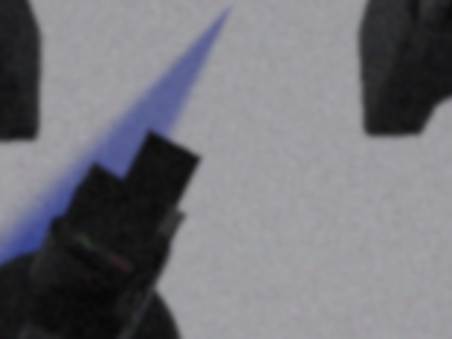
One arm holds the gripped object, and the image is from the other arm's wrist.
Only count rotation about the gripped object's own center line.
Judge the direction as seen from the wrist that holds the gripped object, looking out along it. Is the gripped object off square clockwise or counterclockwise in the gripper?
counterclockwise

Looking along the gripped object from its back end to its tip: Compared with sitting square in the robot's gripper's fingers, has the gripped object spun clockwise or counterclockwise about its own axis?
counterclockwise

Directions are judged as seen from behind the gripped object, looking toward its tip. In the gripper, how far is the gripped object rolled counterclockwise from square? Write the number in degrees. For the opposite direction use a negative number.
+5
